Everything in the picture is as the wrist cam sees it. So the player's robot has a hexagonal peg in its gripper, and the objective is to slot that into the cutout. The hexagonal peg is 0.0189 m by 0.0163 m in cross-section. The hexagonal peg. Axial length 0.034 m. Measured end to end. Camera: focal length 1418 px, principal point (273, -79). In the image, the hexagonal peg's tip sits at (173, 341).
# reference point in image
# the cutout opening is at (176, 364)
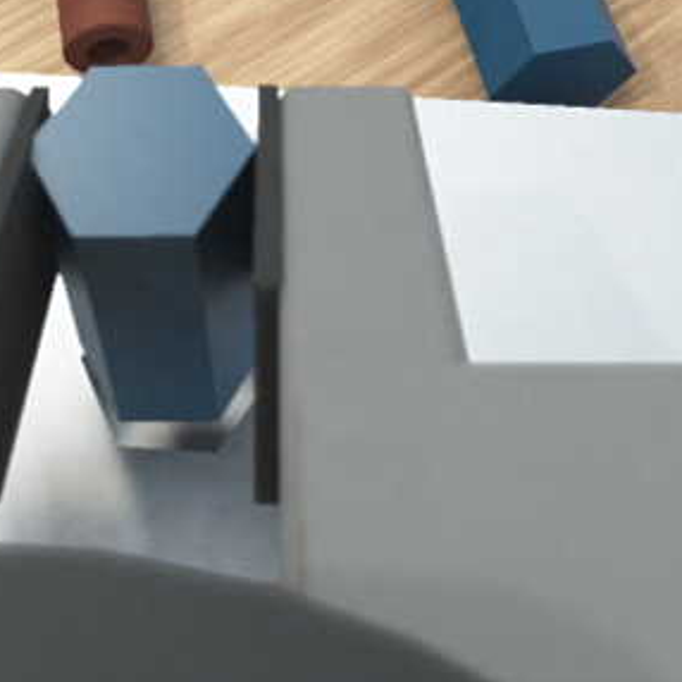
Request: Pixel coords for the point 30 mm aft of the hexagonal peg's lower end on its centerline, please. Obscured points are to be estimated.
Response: (145, 175)
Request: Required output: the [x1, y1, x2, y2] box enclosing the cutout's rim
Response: [84, 283, 268, 452]
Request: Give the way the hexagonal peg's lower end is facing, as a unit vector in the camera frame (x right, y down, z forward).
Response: [0.03, 0.68, 0.73]
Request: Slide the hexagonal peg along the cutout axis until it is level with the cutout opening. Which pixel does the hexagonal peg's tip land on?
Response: (176, 362)
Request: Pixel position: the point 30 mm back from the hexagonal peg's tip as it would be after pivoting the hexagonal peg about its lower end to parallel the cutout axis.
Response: (154, 194)
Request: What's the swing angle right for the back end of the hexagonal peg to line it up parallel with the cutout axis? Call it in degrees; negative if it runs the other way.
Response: 1.0
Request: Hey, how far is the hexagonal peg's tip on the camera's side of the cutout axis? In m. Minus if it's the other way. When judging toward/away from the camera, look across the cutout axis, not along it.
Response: 0.000
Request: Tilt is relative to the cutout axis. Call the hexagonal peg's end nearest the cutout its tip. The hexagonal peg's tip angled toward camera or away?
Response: toward
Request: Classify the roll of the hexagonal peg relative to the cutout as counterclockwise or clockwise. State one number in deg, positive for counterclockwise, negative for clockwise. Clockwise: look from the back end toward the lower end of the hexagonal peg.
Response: 4.0
